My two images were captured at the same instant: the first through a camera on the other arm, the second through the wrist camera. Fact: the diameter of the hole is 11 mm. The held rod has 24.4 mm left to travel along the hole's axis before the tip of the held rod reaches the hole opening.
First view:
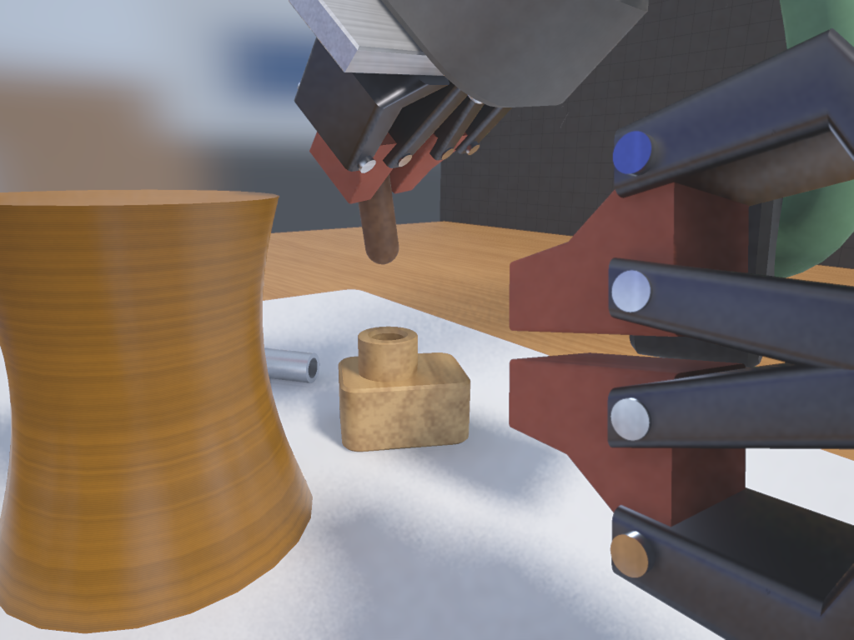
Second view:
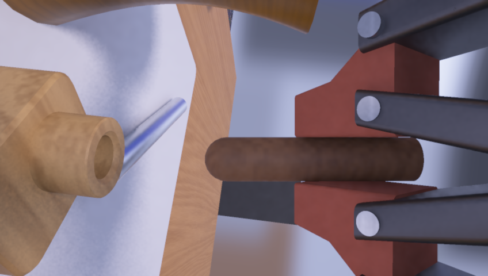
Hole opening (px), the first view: [387, 334]
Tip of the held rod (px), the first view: [384, 263]
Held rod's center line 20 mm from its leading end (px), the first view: [375, 200]
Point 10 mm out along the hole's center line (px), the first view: [387, 305]
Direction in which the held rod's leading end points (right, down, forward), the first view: [0.11, 0.95, 0.30]
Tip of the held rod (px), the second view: [205, 159]
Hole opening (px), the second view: [108, 157]
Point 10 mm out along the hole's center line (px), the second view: [147, 162]
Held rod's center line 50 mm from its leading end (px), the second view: [409, 159]
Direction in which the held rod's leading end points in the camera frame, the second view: [-1.00, 0.00, -0.02]
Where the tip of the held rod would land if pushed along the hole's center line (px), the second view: [107, 147]
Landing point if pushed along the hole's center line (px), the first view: [384, 336]
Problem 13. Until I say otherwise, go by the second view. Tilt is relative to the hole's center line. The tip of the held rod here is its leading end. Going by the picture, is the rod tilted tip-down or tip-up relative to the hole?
tip-down
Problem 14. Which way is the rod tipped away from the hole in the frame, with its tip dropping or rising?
dropping
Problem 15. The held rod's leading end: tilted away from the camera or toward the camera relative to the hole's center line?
Toward
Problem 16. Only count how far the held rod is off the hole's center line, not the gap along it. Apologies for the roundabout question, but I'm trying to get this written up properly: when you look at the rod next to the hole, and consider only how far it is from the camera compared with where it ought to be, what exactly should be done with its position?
Move it farther from the camera
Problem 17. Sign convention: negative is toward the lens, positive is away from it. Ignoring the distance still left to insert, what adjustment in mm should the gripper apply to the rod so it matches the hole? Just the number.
1.0
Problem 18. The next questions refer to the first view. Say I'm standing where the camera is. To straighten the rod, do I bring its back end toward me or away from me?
Away
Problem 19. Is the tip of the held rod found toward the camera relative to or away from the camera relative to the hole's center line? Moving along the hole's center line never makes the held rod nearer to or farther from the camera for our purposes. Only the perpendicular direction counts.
Toward
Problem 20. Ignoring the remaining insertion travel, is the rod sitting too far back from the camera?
No.
